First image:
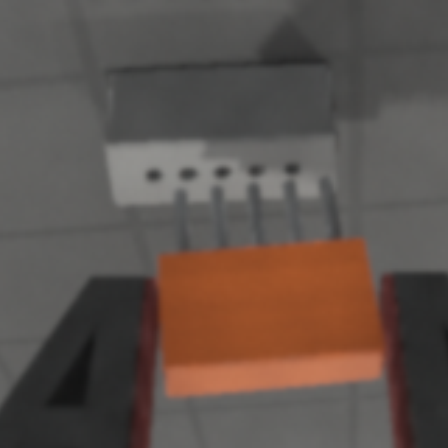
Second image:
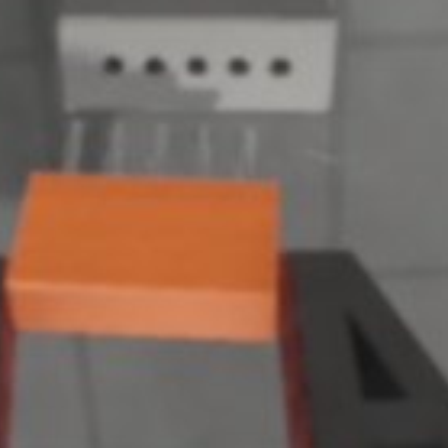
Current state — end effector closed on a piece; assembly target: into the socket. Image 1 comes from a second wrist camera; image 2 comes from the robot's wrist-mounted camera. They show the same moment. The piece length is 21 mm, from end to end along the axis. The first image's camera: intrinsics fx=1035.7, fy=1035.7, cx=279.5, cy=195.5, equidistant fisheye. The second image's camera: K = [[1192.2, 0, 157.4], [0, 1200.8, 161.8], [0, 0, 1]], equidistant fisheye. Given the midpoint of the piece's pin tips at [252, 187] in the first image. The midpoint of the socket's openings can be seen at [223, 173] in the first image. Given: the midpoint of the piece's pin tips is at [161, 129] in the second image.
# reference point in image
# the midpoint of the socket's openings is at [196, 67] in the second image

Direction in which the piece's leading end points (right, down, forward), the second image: [0.07, -0.61, 0.79]
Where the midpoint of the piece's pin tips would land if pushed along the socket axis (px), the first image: [250, 152]
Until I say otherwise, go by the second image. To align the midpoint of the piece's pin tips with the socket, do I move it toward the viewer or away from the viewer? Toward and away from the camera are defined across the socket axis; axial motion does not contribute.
Toward
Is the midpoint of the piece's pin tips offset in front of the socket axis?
No
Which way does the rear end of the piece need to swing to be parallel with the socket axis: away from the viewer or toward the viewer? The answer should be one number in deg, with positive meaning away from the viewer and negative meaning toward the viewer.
0
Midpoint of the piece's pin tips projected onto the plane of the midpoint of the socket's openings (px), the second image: [162, 96]
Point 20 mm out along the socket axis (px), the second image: [197, 225]
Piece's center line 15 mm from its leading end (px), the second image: [147, 253]
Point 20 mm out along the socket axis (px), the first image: [228, 338]
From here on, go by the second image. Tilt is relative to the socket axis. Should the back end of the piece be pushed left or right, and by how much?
Right, 3°
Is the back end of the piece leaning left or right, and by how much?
Left, 3°
